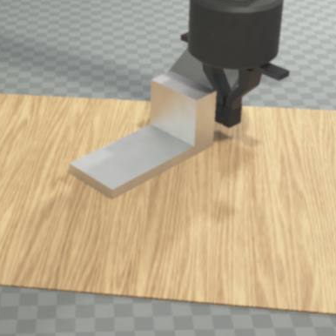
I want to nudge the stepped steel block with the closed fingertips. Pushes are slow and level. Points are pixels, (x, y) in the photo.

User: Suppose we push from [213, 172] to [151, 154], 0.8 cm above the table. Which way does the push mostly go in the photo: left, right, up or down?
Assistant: left

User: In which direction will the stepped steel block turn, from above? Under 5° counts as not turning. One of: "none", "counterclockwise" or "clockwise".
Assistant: clockwise
